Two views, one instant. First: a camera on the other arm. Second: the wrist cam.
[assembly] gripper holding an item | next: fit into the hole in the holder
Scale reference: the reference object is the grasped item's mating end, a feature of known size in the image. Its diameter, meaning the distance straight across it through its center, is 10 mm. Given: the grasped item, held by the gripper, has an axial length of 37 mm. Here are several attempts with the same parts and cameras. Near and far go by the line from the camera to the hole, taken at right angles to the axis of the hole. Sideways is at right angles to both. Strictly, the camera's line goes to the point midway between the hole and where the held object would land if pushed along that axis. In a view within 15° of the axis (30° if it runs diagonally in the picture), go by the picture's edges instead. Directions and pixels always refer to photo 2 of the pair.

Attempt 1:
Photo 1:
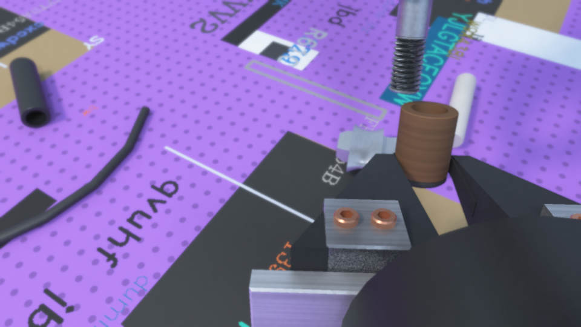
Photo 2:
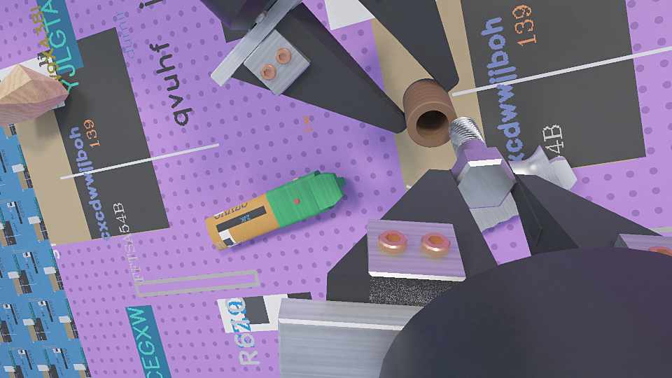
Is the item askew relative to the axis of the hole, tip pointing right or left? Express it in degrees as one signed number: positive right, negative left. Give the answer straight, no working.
0
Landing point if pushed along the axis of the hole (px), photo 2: (460, 124)

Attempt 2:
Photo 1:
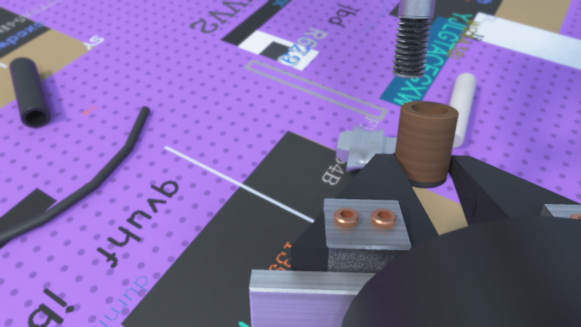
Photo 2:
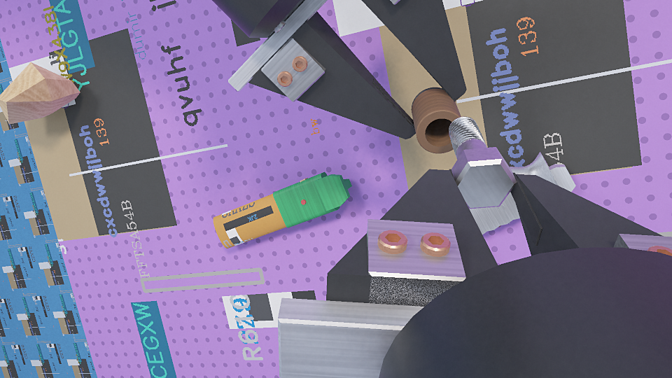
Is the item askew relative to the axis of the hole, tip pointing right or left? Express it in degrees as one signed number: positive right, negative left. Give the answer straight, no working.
0
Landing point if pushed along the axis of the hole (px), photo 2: (457, 116)

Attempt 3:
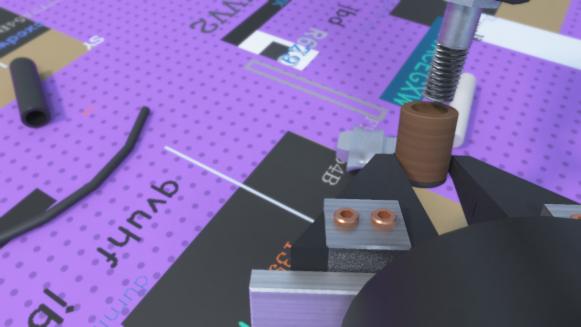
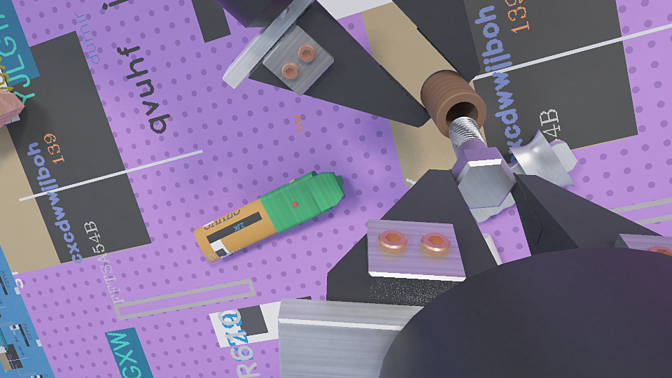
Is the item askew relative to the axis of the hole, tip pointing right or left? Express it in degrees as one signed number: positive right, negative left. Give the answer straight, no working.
6
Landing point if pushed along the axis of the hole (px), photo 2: (459, 125)

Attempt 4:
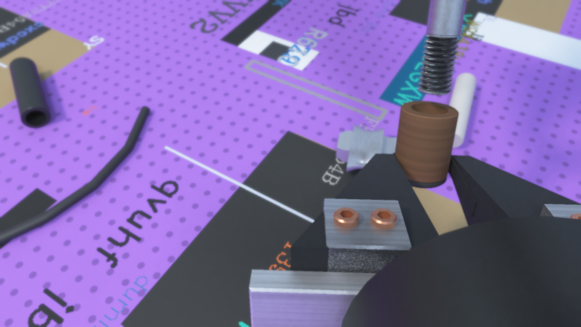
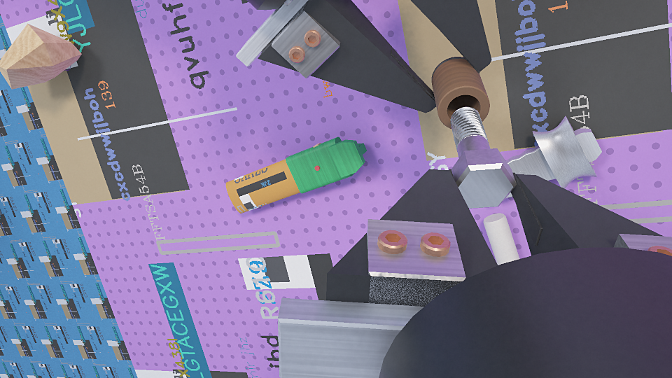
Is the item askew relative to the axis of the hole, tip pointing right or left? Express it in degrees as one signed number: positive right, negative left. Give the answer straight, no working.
0
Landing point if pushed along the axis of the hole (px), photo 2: (462, 110)

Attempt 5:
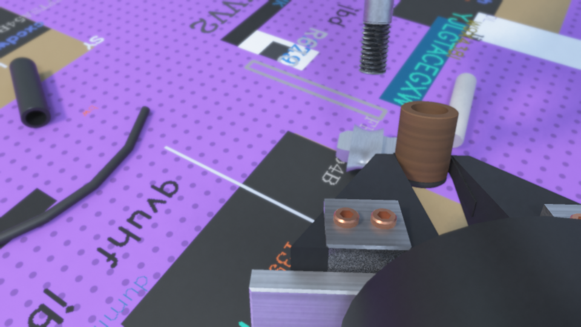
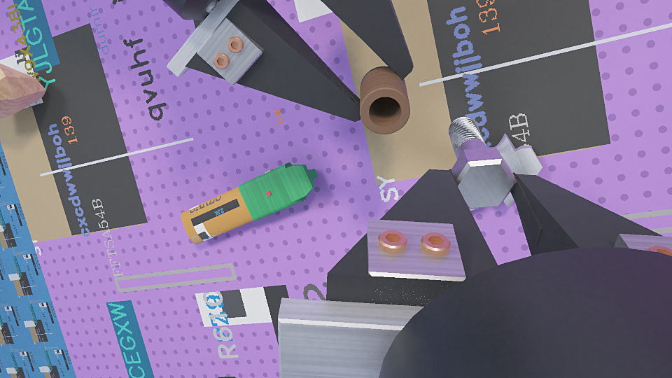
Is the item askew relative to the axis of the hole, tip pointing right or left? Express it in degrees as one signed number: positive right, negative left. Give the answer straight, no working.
0
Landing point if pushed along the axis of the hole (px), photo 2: (459, 121)
